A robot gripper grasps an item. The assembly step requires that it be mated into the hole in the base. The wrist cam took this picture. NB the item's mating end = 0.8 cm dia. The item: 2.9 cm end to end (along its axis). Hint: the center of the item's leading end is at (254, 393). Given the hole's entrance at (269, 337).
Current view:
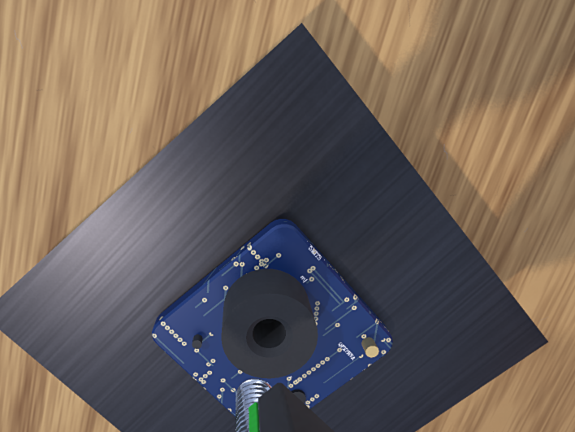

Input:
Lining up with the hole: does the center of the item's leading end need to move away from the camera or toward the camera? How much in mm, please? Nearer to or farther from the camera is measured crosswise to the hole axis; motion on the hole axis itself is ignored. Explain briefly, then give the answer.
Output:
Tip at (254, 393), hole at (269, 337)
Gap along the axis ≈ 29.4 mm
Pushed straight in, it lands at (251, 318)
Its miss has a component of 20.5 px toward the camera
Scale that way ≈ 3.21 px/mm
Offset = 20.5 / 3.21 = 6.4 mm
Final answer: Away, 6.4 mm

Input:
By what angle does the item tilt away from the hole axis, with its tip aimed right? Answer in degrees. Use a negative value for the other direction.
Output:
0
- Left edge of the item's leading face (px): (236, 395)
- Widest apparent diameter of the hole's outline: 34 px
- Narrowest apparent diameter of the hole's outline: 30 px
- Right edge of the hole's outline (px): (286, 336)
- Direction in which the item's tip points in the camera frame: [-0.02, -0.27, 0.96]
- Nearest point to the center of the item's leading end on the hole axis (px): (278, 417)
